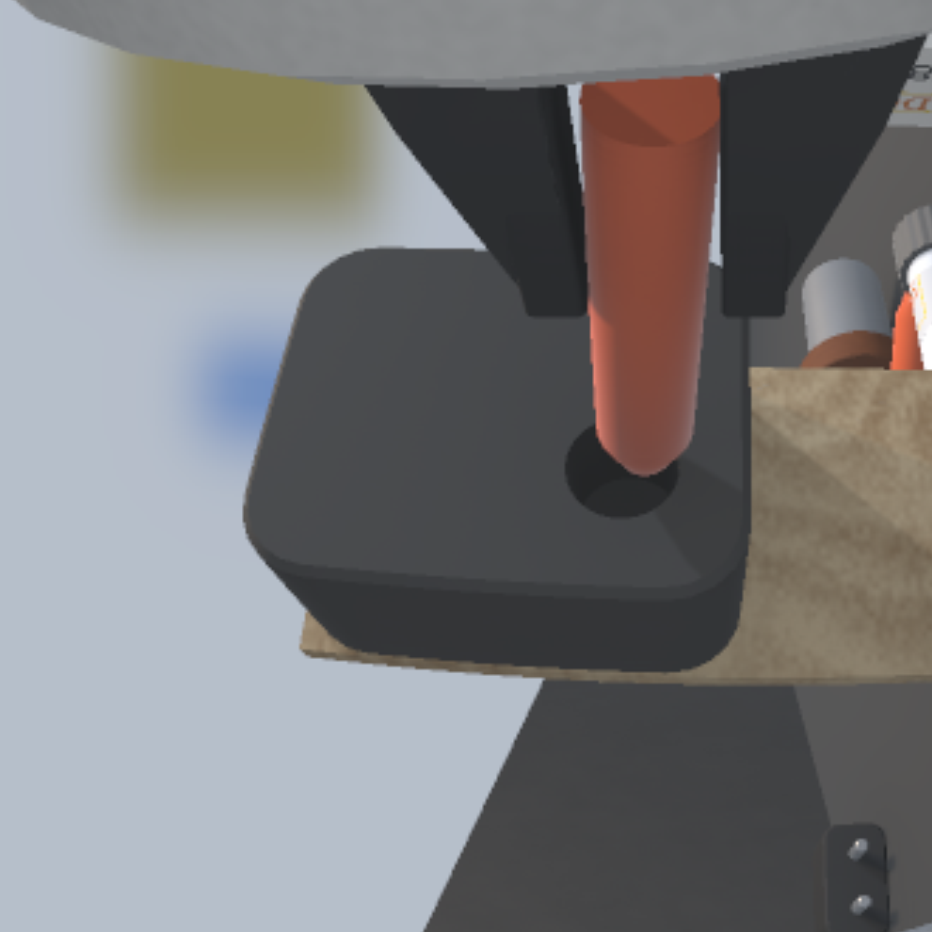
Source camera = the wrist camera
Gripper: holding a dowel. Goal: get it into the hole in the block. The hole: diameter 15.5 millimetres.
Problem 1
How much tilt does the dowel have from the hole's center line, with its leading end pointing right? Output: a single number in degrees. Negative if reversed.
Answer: -2
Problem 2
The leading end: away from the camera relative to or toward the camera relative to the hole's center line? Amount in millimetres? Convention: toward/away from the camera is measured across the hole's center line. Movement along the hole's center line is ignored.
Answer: away, 1.1 mm
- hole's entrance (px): (622, 466)
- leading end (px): (644, 452)
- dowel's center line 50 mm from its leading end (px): (649, 195)
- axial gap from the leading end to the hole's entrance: 1.3 mm
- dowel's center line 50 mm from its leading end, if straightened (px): (626, 194)
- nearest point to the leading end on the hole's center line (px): (621, 461)
